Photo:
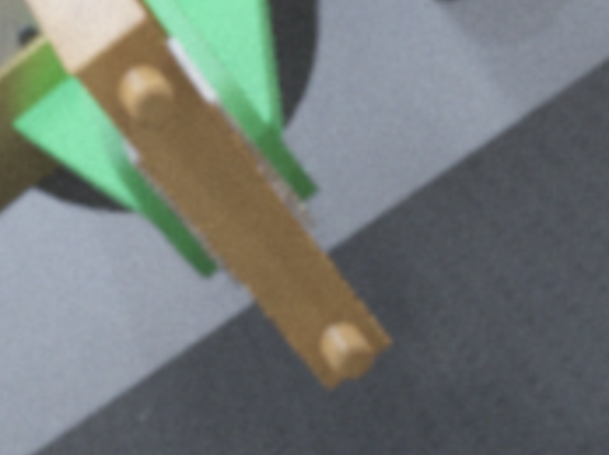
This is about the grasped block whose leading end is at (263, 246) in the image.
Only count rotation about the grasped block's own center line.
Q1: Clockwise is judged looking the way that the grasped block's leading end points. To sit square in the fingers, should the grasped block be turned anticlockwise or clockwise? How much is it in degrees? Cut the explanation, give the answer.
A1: Clockwise, 2°
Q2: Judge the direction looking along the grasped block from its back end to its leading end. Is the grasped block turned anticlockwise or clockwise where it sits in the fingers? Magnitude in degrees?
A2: Anticlockwise, 2°
